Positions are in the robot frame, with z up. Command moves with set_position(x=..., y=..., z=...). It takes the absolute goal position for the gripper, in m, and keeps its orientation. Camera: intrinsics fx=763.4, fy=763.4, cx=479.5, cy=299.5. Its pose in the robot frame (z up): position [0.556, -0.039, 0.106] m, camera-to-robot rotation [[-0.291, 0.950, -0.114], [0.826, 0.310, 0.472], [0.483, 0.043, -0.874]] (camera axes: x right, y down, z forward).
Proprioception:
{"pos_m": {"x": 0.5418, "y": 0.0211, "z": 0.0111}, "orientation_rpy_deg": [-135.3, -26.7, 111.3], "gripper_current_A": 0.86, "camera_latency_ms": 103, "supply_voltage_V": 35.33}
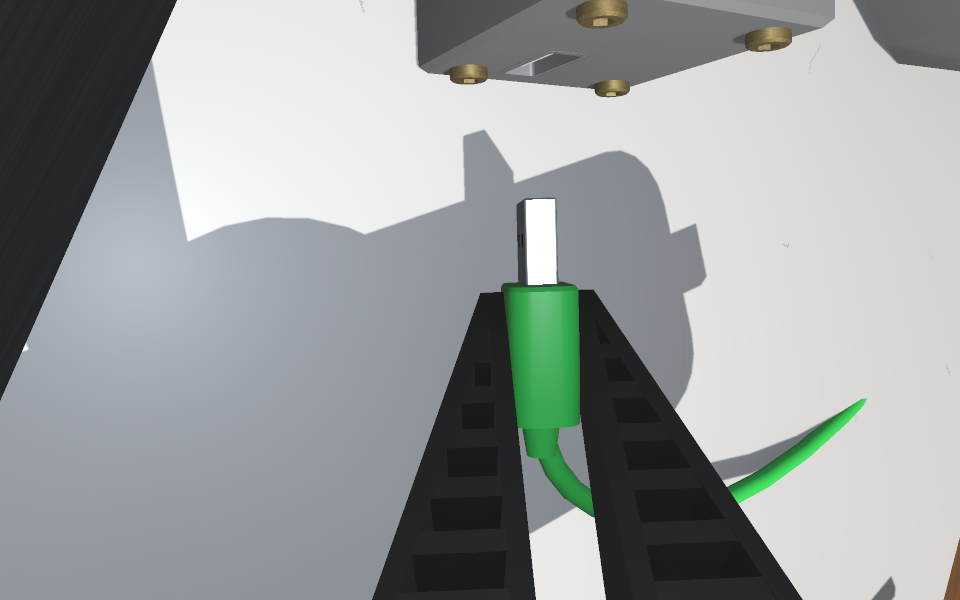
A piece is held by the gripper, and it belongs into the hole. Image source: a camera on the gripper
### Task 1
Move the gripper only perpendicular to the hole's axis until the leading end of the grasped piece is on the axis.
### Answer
set_position(x=0.5409, y=0.0233, z=0.0100)
